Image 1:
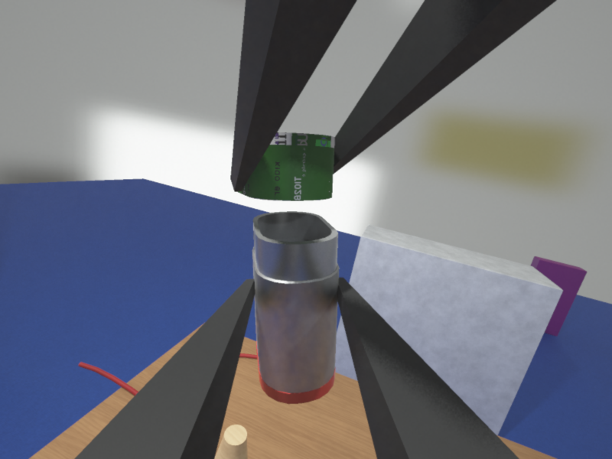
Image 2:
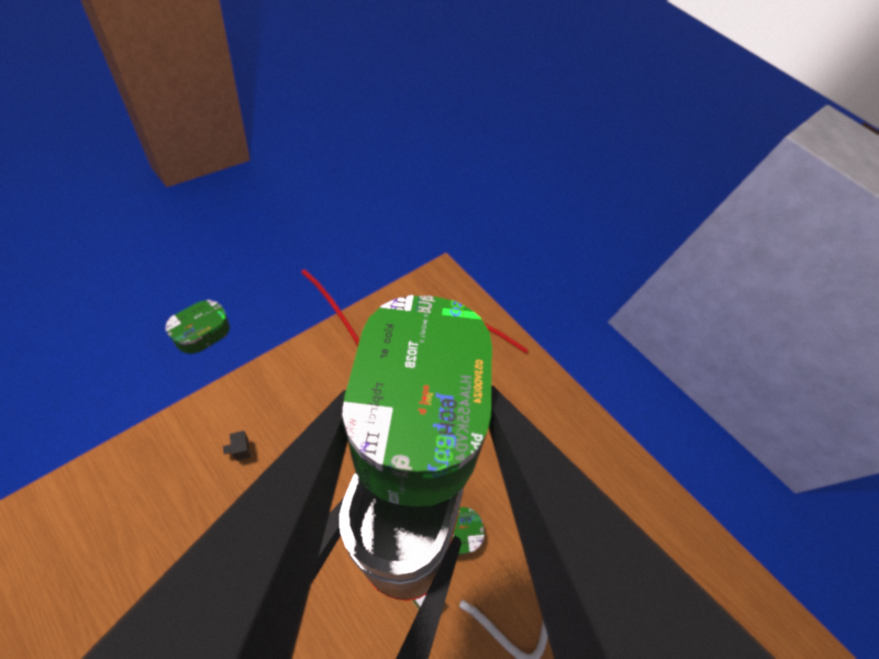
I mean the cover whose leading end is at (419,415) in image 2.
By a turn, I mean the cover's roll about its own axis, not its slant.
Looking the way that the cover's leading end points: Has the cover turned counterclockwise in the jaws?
No
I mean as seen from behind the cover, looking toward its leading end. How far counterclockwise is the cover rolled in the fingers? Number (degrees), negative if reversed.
-8
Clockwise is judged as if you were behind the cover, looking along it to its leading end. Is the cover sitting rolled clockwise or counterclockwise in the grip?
Clockwise
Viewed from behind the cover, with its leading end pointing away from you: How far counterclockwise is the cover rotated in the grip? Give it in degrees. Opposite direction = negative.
-8
